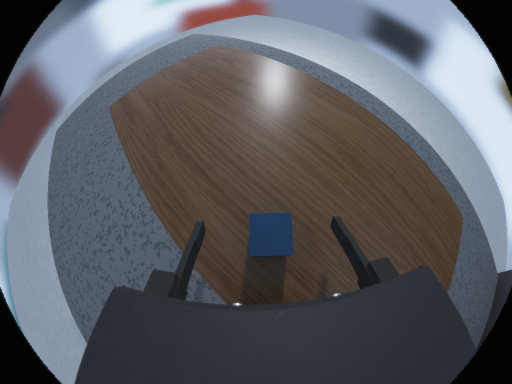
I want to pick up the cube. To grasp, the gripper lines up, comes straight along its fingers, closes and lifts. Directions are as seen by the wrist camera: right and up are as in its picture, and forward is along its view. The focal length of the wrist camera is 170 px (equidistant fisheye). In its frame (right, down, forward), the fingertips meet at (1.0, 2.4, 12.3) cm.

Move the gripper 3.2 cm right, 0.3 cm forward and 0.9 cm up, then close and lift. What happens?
It's held firmly, and lifts cleanly.

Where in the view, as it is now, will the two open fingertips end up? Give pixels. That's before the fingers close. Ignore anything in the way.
(246, 214) and (361, 208)

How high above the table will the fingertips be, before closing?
2.4 cm
